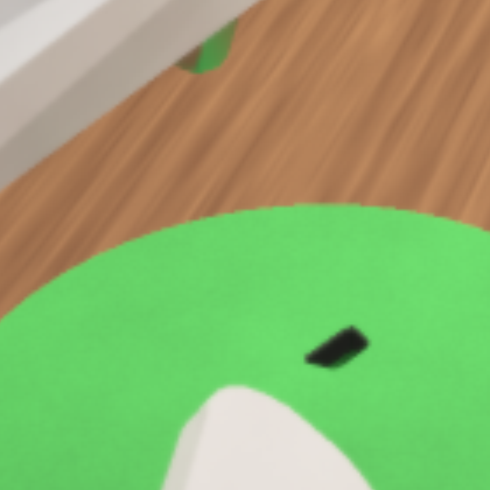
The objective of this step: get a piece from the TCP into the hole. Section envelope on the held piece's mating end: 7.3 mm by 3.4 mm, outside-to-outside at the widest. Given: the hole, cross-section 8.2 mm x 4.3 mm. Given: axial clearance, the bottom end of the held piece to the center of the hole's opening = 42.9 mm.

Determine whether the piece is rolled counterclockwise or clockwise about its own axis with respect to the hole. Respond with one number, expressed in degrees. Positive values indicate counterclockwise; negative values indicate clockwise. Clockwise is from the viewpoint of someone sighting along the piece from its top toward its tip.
8
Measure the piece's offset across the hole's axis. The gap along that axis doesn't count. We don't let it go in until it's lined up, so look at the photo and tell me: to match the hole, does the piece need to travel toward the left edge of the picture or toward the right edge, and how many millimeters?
Toward the right edge, 12 mm
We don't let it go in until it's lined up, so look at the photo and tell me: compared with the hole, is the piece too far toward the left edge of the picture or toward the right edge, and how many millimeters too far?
Toward the left edge, 12 mm
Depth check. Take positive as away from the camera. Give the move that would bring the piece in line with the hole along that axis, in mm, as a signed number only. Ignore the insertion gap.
+4
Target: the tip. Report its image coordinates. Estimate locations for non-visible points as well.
(198, 64)
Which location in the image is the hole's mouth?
(339, 349)
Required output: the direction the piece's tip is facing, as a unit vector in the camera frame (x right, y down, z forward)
[-0.32, 0.80, 0.51]
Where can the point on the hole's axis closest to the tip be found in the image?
(311, 34)
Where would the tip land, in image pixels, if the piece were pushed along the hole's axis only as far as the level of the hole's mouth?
(241, 381)
